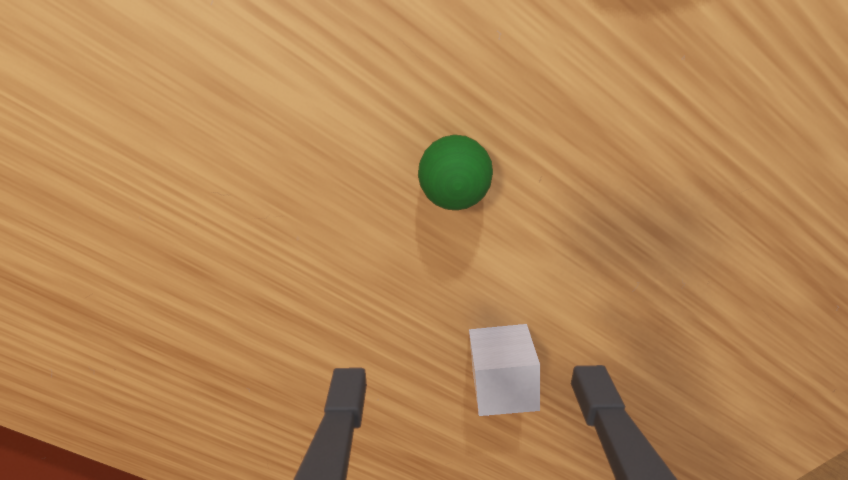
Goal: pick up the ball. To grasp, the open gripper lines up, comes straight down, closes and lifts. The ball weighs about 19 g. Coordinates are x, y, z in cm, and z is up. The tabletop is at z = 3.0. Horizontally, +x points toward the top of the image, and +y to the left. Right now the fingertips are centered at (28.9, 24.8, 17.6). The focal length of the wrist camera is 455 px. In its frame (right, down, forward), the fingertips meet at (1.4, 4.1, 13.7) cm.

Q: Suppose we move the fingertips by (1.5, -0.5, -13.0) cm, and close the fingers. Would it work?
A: Yes.
